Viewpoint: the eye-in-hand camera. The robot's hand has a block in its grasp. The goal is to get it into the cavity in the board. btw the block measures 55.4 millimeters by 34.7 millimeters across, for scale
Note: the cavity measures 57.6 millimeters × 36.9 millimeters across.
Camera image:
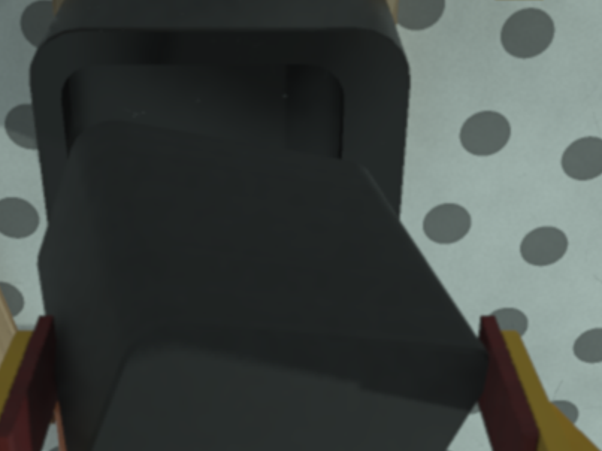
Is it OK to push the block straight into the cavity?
Not yet. Tilt the block's tail end 17 degrees left and 4 degrees closer to the camera, pivoting on its leading end. Turn it 21 degrees counterclockwise, as seen from its tail end. Shift the block 2.3 mm left and 3.2 mm farther from the camera. Then push it straight in.

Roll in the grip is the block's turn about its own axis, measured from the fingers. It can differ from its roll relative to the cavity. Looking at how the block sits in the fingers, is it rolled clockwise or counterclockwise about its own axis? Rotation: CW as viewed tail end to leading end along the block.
clockwise

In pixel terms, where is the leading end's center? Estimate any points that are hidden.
(209, 222)

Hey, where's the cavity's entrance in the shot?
(204, 146)

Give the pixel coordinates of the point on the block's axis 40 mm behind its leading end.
(275, 388)

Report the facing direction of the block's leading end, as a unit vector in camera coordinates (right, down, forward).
[-0.28, -0.55, 0.79]

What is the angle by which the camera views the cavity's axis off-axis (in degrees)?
28 degrees

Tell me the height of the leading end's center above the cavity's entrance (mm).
34.4 mm

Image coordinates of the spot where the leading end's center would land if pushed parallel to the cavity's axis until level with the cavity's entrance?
(216, 134)
